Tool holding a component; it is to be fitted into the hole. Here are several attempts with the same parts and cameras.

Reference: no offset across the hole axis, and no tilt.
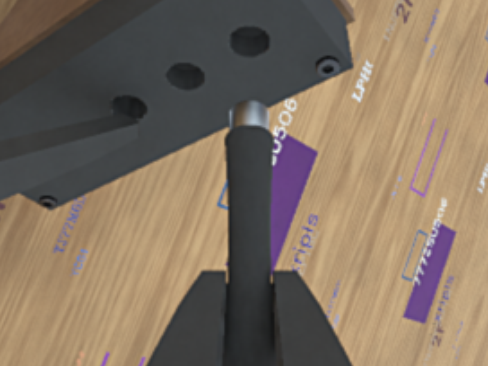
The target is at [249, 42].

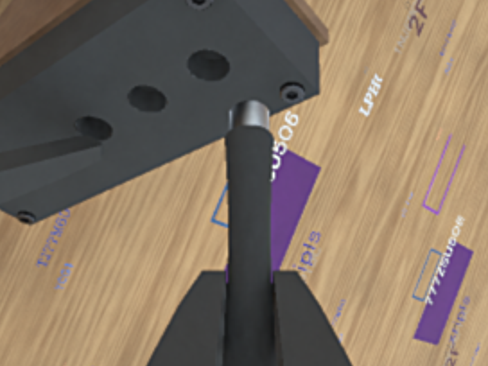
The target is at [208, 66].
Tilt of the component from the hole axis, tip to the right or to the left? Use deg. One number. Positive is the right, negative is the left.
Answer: -3.5

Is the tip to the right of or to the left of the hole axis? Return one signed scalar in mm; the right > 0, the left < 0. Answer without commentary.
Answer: 11.7
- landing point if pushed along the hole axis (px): [252, 68]
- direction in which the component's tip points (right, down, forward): [0.00, -0.79, 0.61]
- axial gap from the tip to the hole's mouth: 15.6 mm

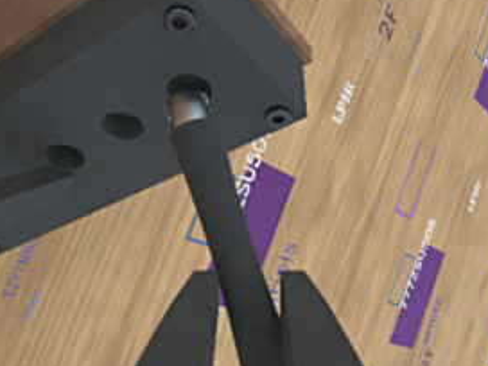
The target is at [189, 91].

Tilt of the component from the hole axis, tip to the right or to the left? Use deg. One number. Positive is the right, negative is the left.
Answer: -18.7

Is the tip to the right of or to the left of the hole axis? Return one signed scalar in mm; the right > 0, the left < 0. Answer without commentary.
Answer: -0.5

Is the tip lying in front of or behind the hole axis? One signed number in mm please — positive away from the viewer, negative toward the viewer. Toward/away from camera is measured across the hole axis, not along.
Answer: -4.1
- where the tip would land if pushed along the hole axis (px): [188, 79]
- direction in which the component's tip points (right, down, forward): [-0.30, -0.84, 0.45]
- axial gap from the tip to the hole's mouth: 7.3 mm

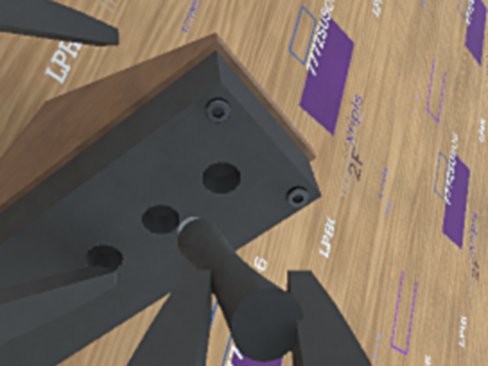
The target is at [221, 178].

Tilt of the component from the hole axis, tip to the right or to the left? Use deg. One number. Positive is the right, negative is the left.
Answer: -9.8

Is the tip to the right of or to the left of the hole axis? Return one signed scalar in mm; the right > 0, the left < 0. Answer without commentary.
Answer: -8.8

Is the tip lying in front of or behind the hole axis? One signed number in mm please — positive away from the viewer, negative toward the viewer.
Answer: 8.6
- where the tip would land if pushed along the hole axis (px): [193, 205]
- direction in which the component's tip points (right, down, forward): [-0.25, -0.07, 0.96]
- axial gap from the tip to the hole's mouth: 12.6 mm

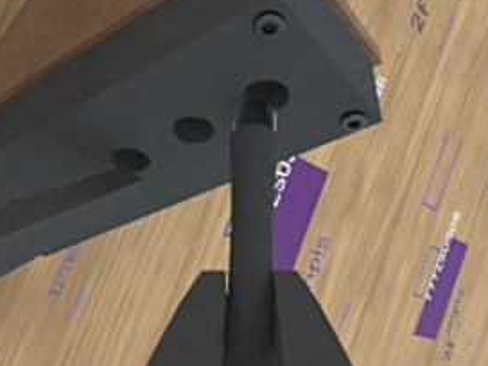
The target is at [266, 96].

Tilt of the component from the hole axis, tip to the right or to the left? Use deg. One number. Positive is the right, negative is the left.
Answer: 1.5

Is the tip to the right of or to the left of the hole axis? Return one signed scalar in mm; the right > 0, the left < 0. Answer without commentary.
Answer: -2.7

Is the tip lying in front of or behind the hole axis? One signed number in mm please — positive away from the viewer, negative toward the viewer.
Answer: 4.0
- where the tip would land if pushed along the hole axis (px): [254, 107]
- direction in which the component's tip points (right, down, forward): [0.03, -0.79, 0.61]
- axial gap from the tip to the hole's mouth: 1.7 mm

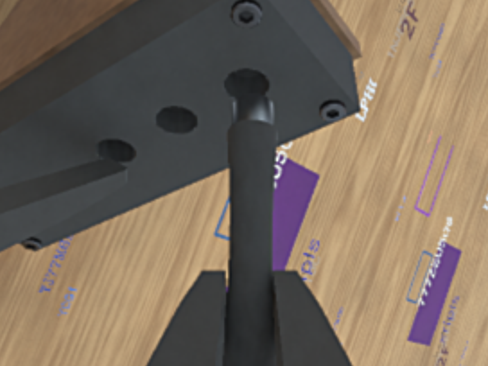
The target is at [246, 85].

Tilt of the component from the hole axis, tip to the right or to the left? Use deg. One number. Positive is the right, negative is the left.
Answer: 1.0

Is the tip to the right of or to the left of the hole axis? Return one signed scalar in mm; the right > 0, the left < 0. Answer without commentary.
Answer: 1.6

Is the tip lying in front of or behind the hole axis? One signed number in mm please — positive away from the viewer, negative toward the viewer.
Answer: 0.0
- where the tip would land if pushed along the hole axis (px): [252, 85]
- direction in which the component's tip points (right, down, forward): [0.02, -0.83, 0.56]
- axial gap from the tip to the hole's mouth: 6.7 mm

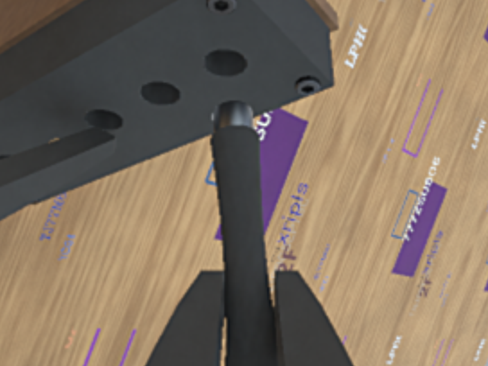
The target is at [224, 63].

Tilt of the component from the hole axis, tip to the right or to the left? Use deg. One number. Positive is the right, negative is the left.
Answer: -4.2

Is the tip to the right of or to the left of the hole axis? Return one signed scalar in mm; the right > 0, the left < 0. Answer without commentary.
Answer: 2.2

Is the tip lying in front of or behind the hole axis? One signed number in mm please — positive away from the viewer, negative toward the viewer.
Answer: -1.0
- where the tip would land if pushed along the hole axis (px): [233, 61]
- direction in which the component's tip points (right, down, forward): [-0.08, -0.79, 0.61]
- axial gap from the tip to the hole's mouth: 16.1 mm

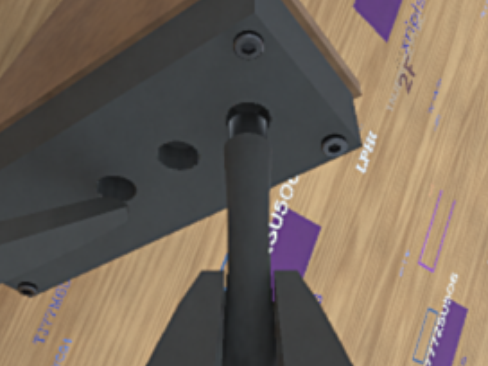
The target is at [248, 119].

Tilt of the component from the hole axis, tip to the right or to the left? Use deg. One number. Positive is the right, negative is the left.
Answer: -0.4

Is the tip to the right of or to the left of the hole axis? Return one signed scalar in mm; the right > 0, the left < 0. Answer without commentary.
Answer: -0.1

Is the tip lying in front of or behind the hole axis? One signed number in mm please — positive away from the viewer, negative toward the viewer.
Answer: 1.9
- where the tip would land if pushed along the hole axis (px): [247, 125]
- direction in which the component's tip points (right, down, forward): [-0.01, -0.72, 0.69]
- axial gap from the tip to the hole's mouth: 0.2 mm
